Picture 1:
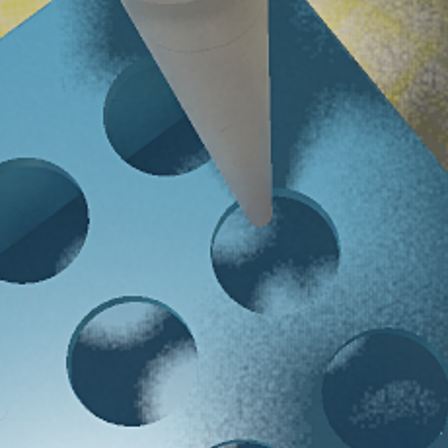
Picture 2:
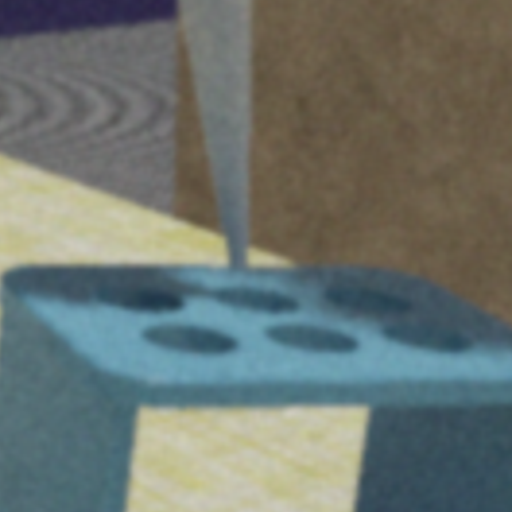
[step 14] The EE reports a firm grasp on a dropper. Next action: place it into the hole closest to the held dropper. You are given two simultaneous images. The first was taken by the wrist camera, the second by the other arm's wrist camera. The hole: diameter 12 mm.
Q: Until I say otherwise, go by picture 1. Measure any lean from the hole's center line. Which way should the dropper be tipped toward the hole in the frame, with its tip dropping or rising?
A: rising
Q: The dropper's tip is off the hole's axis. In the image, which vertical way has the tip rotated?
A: Down
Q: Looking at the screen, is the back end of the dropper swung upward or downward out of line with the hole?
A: upward
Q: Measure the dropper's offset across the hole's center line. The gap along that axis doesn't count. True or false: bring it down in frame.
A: True
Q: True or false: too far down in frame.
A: False
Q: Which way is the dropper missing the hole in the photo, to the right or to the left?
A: It's missing it to the left.
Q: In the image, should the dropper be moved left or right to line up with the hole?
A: Right
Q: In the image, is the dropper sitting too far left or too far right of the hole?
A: Left
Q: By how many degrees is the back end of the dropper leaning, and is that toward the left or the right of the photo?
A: 6°, toward the left.
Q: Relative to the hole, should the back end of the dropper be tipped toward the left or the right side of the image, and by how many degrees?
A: Toward the right side, 6 degrees
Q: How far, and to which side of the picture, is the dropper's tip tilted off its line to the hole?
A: 6° to the right
